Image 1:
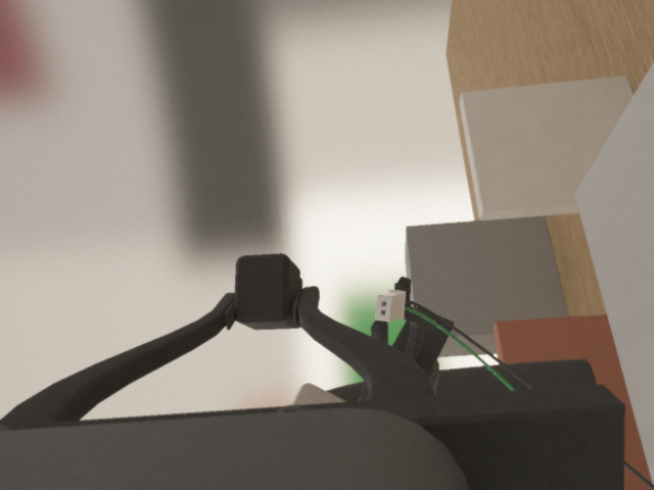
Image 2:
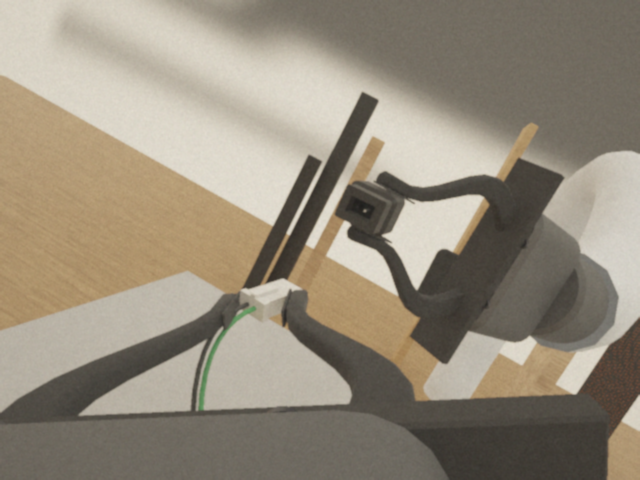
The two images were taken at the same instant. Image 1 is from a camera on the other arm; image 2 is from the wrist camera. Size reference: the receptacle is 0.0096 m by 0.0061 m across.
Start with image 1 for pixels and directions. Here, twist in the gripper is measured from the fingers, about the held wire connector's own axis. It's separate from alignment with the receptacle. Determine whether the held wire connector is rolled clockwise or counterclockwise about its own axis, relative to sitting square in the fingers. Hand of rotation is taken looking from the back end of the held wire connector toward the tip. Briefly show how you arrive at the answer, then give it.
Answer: Across its tip, its midline runs from [382, 321] to [384, 295]
Square in the fingers, that would run from [379, 320] to [387, 296]
So it's rolled about 16° clockwise
Answer: Clockwise
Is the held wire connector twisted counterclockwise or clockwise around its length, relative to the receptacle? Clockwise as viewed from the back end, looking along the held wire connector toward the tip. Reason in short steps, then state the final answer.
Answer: Across its tip, its midline runs from [382, 321] to [384, 295]
Matched to the receptacle, that would run from [384, 321] to [382, 295]
So it's rolled about 10° counterclockwise
Answer: Counterclockwise
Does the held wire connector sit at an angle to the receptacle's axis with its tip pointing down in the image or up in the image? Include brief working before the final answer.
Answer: Tip at [383, 308]
10 mm back along its center line: [391, 305]
If it were straight, that would be at [385, 313]
The difference has a component of 7.0 px up in the image
At about 2.7 px/mm, that's 7.0 / 2.7 = 2.6 mm
Its back end leans asin(2.6 / 10) = 15° that way, so its tip points down in the image
Answer: Down
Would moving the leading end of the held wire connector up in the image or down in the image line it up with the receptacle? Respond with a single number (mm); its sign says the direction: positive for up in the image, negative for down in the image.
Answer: -2.2
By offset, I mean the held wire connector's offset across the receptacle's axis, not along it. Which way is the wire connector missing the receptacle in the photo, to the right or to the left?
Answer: It's missing it to the right.
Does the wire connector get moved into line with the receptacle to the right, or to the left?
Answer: left
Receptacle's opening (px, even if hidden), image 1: [283, 303]
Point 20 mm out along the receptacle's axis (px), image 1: [298, 314]
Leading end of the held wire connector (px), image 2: [292, 291]
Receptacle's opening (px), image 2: [359, 209]
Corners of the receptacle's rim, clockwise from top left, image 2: [351, 195], [375, 207], [368, 223], [344, 211]
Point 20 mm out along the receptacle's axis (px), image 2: [341, 211]
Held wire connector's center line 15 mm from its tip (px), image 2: [257, 304]
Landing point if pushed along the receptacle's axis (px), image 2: [322, 278]
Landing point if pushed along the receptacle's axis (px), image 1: [376, 292]
